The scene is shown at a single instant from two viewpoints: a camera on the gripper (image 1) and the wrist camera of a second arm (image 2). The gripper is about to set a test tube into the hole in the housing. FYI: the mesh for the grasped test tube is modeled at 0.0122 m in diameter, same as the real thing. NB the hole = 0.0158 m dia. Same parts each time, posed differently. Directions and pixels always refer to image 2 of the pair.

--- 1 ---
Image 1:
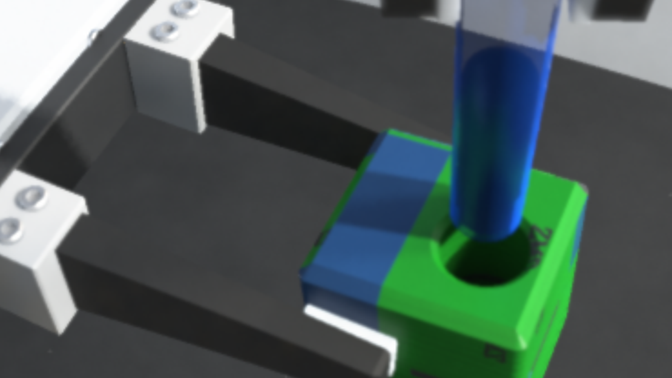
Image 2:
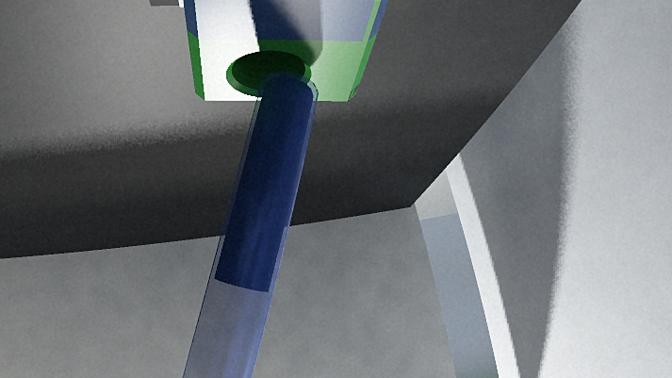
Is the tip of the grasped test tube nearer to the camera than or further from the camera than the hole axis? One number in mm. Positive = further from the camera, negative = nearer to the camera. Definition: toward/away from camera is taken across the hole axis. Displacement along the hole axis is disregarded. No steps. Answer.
-1.2
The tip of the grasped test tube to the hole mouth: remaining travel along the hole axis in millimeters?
3.2 mm

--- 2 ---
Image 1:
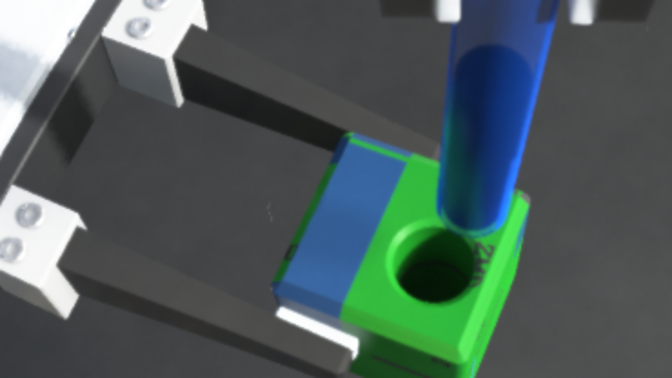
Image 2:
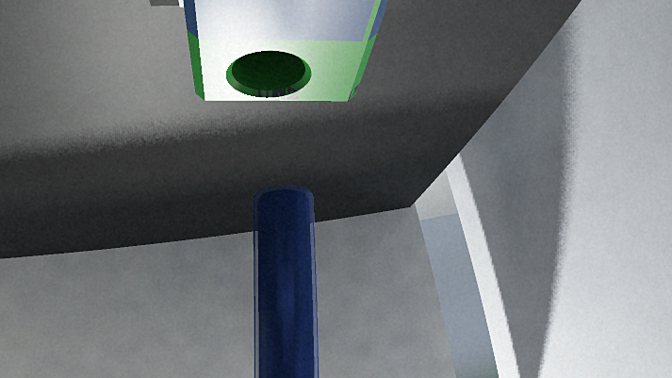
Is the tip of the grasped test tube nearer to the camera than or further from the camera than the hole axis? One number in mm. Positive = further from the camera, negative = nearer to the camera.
+5.9
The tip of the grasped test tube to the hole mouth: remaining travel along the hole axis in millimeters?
24.4 mm

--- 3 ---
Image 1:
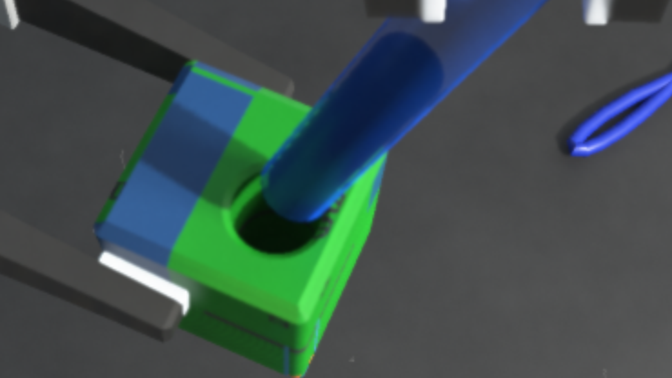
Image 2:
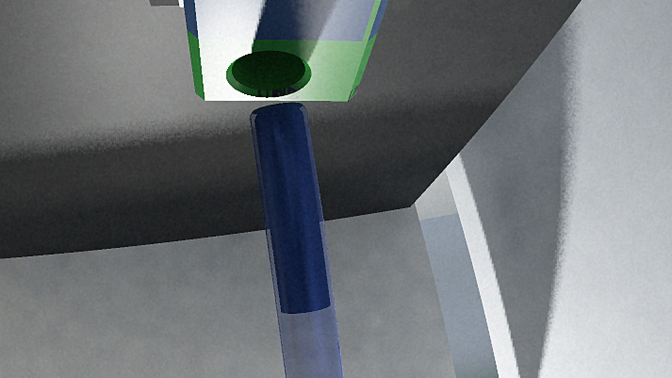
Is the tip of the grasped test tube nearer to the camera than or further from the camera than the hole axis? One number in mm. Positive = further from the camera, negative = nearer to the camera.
+2.5
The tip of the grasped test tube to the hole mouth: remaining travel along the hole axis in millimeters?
6.8 mm
